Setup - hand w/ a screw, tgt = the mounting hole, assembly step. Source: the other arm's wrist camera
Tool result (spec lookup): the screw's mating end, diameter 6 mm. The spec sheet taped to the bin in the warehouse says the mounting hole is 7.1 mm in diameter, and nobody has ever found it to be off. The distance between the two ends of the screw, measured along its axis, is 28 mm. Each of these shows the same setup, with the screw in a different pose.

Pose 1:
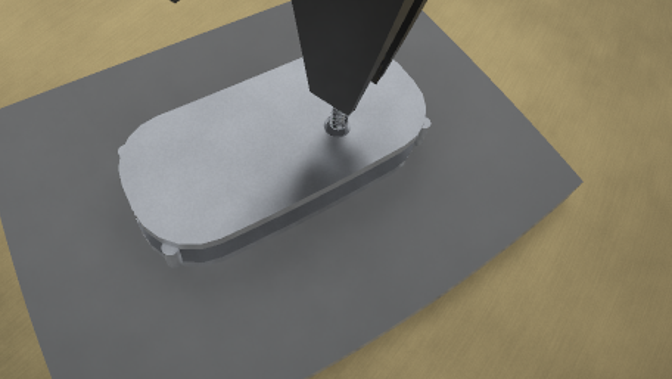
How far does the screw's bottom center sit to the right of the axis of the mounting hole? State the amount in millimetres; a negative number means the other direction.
0
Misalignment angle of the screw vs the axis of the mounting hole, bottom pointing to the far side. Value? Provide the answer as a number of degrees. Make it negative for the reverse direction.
0
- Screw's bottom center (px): [337, 123]

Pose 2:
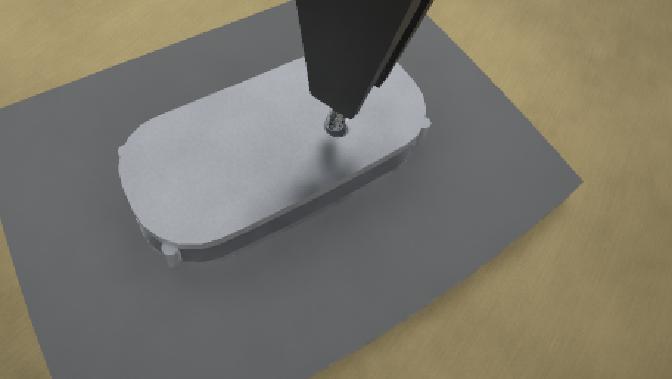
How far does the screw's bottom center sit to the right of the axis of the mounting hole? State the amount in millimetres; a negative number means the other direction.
-1
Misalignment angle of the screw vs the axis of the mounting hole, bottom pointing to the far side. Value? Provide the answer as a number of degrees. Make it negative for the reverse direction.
2
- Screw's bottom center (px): [333, 123]
